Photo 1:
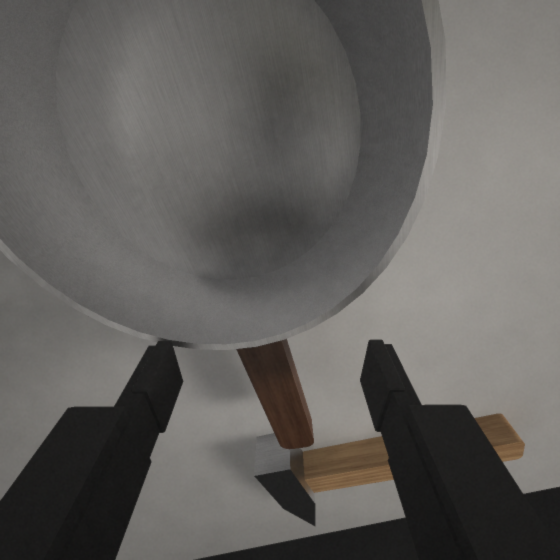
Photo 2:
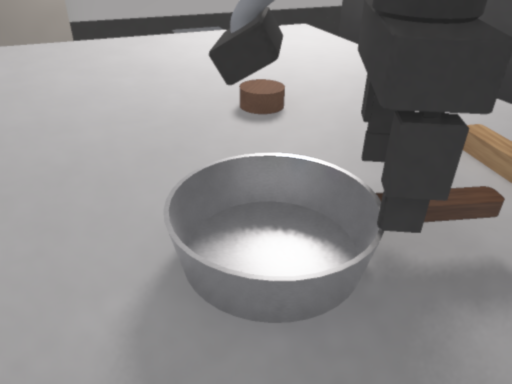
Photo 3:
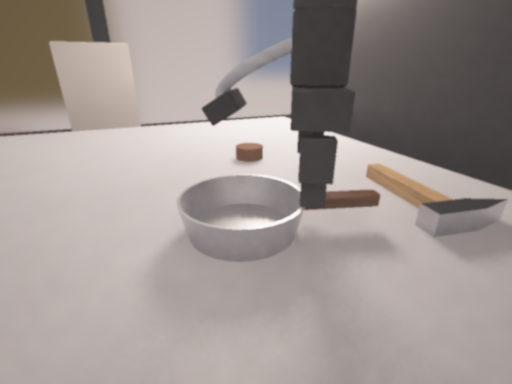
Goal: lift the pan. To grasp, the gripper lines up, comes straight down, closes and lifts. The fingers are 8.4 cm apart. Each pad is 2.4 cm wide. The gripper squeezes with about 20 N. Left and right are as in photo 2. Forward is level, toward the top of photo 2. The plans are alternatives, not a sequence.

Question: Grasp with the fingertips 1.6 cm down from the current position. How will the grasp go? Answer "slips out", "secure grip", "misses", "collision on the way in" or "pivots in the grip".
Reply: collision on the way in

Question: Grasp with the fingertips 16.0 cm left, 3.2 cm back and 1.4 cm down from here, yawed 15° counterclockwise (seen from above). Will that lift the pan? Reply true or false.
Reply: false

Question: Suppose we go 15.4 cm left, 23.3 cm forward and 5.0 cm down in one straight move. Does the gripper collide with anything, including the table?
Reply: Yes.

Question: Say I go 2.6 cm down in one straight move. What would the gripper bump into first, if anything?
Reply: The pan

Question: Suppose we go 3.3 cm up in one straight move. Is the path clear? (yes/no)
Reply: yes
